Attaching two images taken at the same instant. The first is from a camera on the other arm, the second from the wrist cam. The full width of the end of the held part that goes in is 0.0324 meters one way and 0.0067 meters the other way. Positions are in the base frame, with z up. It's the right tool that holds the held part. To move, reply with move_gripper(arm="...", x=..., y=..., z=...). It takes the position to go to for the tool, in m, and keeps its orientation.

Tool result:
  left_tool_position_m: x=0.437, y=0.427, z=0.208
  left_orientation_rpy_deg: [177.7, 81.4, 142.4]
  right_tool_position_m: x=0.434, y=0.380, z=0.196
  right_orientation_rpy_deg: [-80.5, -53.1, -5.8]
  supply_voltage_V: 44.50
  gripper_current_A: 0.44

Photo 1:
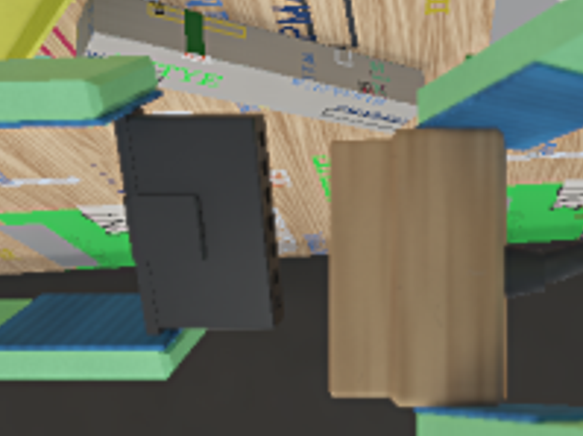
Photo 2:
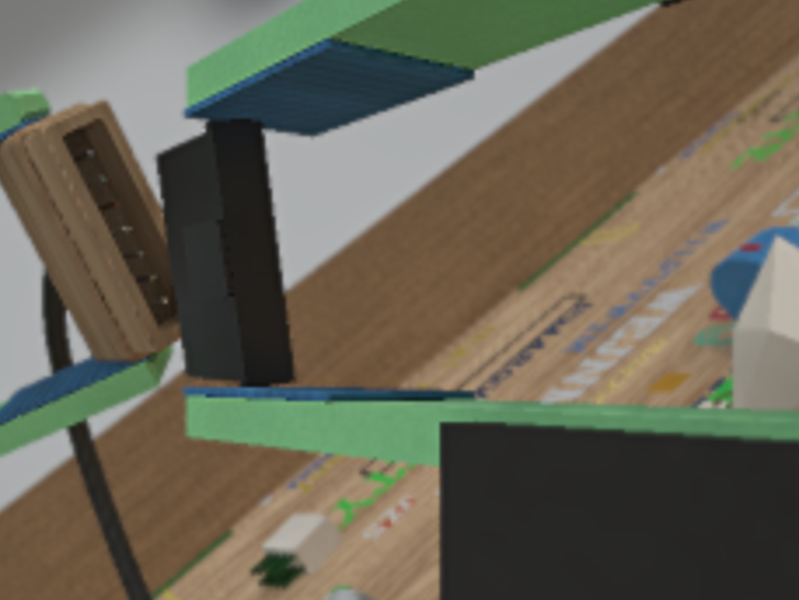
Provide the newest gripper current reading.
0.44 A
